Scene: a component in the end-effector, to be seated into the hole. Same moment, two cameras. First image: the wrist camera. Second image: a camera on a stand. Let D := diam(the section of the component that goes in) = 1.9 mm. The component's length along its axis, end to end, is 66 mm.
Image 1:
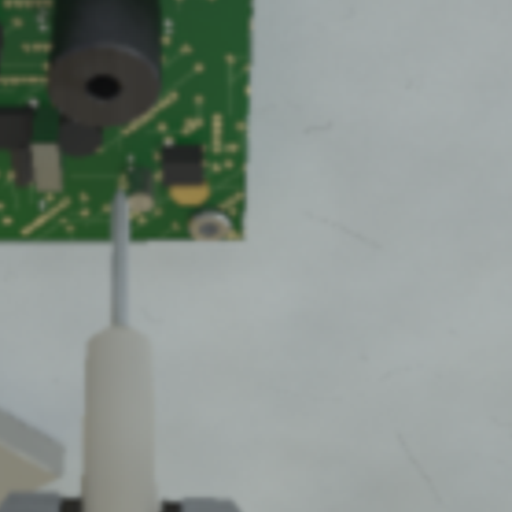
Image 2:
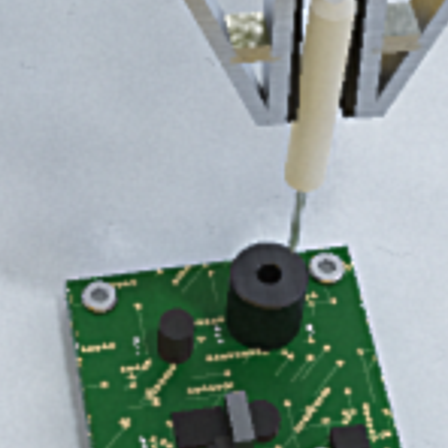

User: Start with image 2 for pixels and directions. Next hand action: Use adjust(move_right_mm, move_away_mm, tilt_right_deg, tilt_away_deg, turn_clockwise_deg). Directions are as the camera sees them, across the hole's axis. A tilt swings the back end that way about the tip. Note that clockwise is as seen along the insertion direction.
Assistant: adjust(-3.3, 3.0, 0, -2, 0)
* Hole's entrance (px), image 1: (103, 88)
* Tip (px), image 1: (120, 187)
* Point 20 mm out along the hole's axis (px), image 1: (97, 218)
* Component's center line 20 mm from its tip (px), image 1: (119, 331)
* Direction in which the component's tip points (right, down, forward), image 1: [0.00, -0.61, 0.79]
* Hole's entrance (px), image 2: (269, 273)
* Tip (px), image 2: (291, 252)
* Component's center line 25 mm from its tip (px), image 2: (306, 164)
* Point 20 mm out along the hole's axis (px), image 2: (278, 210)
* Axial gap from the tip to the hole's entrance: 12 mm
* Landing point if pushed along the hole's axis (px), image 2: (285, 290)
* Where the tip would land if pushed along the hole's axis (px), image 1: (122, 111)
